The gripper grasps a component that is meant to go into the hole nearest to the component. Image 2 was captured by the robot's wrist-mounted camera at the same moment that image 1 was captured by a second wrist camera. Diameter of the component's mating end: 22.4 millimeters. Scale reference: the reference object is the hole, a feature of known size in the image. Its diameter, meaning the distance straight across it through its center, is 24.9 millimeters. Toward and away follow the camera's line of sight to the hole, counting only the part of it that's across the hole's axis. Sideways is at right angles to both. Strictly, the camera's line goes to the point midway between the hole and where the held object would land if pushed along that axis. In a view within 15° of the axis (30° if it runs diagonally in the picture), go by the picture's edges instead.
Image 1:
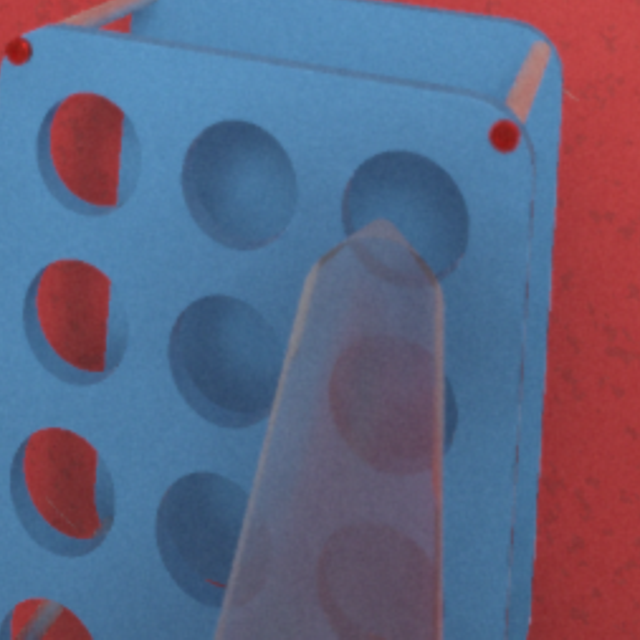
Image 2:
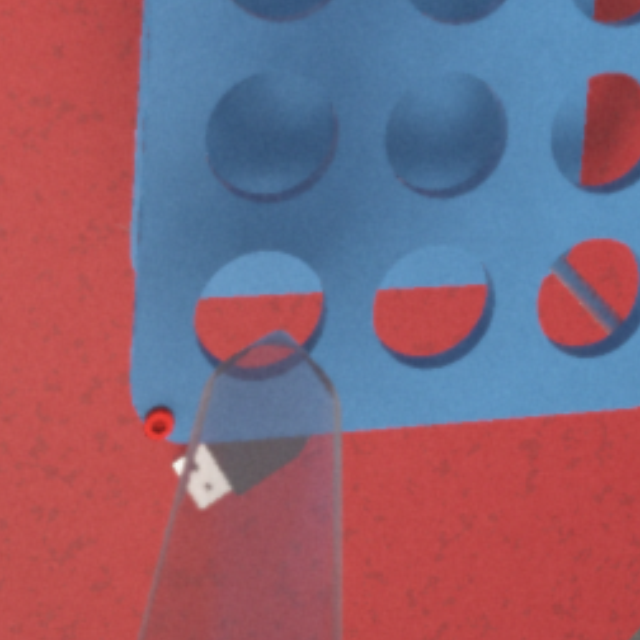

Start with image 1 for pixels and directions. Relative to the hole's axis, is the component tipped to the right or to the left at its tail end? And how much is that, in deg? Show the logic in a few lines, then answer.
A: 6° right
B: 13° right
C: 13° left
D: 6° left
Tip at x=381, y=234
50 mm back along its center line: x=351, y=470
If it were straight, that would be at x=260, y=436
The difference has a component of 97.9 px to the right
At about 8.62 px/mm, that's 97.9 / 8.62 = 11.4 mm
Its tail end leans asin(11.4 / 50) = 13° that way, so its tip points to the left
=> B
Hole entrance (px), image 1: x=404, y=218
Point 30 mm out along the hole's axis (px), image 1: x=350, y=312
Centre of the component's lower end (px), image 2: x=278, y=345
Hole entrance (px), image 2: x=261, y=316
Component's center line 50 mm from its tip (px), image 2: x=250, y=571
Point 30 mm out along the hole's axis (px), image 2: x=289, y=426
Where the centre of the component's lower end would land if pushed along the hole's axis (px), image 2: x=271, y=319
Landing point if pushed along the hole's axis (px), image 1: x=394, y=212

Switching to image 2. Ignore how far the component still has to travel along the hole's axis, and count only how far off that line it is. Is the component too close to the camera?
No.
